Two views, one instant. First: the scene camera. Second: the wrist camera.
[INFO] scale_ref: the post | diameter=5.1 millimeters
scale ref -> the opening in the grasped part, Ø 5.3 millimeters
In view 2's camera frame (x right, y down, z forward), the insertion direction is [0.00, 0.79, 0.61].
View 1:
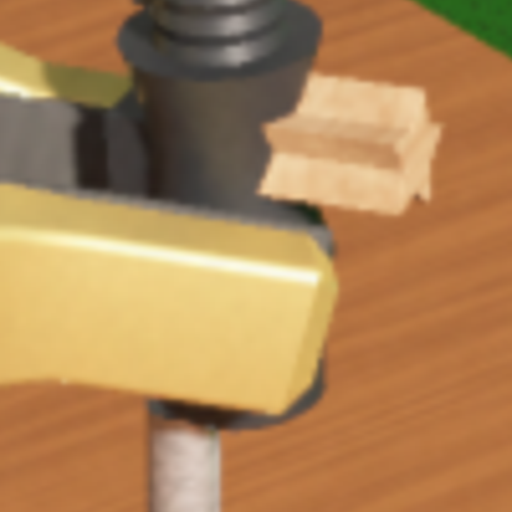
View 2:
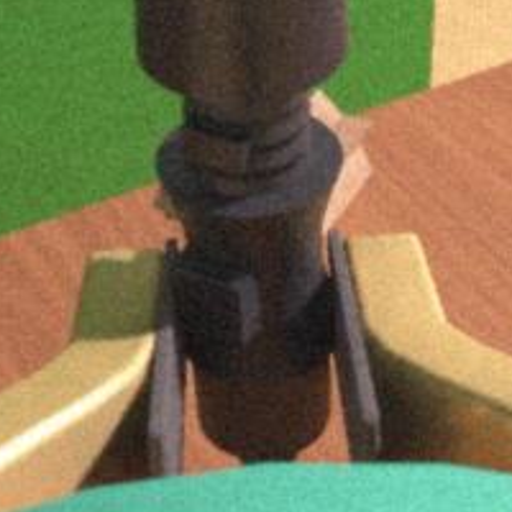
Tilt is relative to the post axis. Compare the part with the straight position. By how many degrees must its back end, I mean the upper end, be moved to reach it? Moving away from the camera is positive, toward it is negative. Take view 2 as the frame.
+3°
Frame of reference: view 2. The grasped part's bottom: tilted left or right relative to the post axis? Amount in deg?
0°
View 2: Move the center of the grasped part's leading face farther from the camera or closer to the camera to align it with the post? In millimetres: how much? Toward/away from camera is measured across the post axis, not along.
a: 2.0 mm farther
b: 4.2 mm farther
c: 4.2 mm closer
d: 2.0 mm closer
c
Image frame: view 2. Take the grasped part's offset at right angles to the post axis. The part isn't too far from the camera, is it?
Yes, it is.
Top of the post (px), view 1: (182, 402)
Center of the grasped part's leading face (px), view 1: (242, 391)
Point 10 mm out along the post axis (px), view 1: (180, 274)
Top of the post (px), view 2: (268, 450)
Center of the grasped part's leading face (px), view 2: (264, 412)
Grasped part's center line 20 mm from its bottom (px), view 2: (254, 235)
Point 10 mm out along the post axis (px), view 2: (264, 363)
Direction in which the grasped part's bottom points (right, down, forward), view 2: [0.00, 0.76, 0.65]
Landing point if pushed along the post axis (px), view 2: (264, 415)
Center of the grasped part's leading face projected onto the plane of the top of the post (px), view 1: (242, 396)
